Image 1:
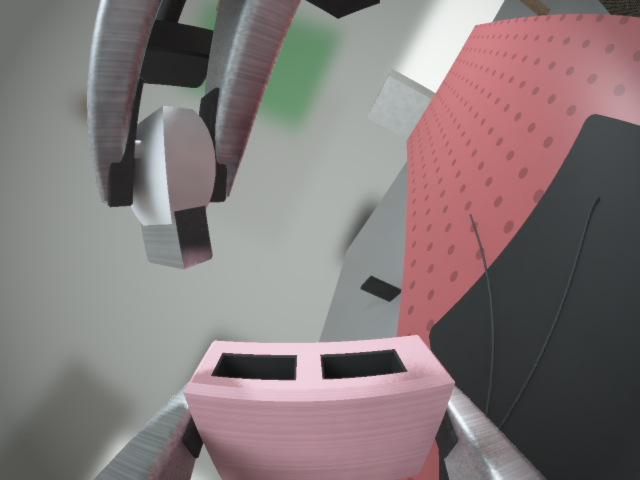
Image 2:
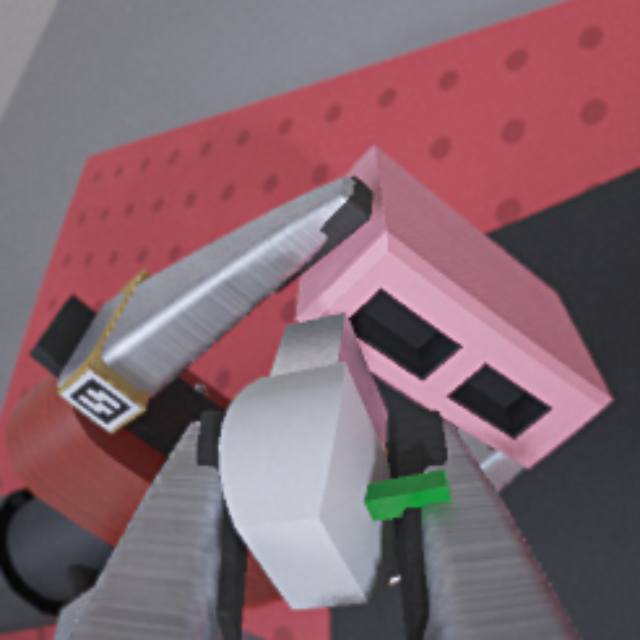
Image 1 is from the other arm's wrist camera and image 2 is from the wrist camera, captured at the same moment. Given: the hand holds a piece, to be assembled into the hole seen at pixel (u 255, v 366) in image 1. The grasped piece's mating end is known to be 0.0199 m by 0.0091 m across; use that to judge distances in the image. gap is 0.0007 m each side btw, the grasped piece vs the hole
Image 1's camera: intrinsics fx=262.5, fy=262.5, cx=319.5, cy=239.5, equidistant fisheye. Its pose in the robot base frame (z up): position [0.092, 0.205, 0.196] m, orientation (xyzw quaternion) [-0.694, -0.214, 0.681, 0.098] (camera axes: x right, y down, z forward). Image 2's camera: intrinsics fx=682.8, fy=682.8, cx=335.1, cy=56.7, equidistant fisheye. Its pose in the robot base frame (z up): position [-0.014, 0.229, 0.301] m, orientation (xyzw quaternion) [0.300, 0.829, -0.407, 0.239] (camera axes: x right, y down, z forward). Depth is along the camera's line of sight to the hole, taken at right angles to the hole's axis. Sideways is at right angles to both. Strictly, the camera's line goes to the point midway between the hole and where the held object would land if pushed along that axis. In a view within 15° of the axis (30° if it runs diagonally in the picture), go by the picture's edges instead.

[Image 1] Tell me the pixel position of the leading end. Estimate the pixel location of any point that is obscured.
[178, 260]
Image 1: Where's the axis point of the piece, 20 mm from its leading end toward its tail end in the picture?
[166, 184]
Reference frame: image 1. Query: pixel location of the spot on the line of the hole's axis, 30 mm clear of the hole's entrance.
[244, 260]
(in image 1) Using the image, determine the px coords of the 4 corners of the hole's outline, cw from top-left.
[223, 353], [294, 356], [293, 378], [213, 374]
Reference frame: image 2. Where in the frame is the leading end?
[338, 368]
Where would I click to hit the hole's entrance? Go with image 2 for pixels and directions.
[402, 337]
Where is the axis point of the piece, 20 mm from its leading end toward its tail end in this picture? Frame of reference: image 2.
[323, 458]
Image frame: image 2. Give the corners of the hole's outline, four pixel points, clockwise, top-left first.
[344, 325], [381, 291], [459, 347], [422, 378]
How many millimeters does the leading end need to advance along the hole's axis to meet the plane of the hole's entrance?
29.1 mm
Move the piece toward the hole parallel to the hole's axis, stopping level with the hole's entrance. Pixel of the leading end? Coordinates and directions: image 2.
[339, 273]
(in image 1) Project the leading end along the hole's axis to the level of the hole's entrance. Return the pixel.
[195, 355]
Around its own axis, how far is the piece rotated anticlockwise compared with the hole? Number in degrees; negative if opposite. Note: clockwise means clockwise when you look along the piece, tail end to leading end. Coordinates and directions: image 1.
-30
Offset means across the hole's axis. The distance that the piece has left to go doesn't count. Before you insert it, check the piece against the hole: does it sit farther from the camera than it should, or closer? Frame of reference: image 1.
Farther
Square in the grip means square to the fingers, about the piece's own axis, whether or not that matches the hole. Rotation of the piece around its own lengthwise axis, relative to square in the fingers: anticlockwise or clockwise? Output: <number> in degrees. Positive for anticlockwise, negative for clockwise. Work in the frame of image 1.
19
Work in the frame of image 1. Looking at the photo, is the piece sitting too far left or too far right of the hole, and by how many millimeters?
Too far left, 16.7 mm
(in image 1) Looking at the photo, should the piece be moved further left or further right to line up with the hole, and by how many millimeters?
Further right, 16.7 mm
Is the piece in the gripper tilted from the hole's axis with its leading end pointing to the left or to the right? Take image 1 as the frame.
right
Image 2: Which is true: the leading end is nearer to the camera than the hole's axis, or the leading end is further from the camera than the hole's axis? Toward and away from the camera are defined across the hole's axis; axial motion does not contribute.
nearer
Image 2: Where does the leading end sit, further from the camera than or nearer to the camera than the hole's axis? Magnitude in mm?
16.1 mm nearer
